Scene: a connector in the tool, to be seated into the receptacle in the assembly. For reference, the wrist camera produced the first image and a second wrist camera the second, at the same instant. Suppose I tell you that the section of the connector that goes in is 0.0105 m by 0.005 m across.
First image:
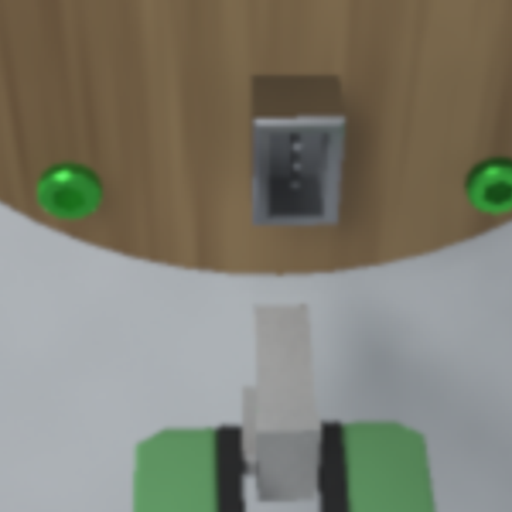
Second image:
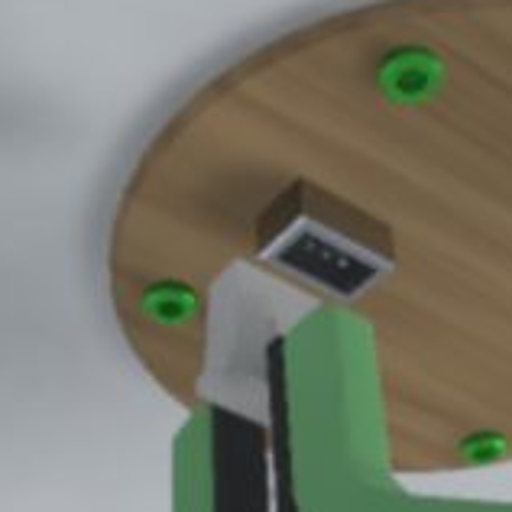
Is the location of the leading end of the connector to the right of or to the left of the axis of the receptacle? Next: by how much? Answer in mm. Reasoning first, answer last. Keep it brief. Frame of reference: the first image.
Leading end at (281, 337), receptacle at (297, 176)
Gap along the axis ≈ 11.1 mm
Pushed straight in, it lands at (275, 254)
Its miss has a component of 27.4 px to the left
Scale that way ≈ 10.07 px/mm
Offset = 27.4 / 10.07 = 2.7 mm
Answer: Left, 2.7 mm

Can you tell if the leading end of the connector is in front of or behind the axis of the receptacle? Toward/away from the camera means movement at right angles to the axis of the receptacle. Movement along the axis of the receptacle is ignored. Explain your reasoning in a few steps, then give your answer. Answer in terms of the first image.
The first image: leading end at (281, 337), receptacle at (297, 176)
The second image: leading end at (265, 290), receptacle at (327, 264)
Let g be the gap along the axis, d the offset away from the first image's camera, and s the offset to the right in the first image
s ≈ -2.7 mm
In the first image it looks 15.3 mm out along the axis: 0.69 g + 0.73 d + 0.01 s = 15.3
In the second image it looks 2.2 mm out along the axis: 0.73 g - 0.42 d + 0.53 s = 2.2
Solving: g = 11.0 mm, d = 10.6 mm
Answer: Behind
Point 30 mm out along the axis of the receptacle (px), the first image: (318, 432)
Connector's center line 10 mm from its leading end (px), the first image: (285, 423)
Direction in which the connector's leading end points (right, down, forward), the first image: [0.00, -0.78, 0.63]
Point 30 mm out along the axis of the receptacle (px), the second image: (344, 486)
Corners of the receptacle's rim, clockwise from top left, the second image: (274, 258), (305, 230), (379, 270), (348, 296)
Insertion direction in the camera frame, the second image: [0.02, -0.72, 0.69]
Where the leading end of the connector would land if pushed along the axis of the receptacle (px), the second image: (262, 215)

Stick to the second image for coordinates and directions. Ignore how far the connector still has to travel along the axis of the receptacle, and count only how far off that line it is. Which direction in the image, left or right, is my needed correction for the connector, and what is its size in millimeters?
Right, 6.9 mm

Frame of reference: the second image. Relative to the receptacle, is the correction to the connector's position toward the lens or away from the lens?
Away from the lens
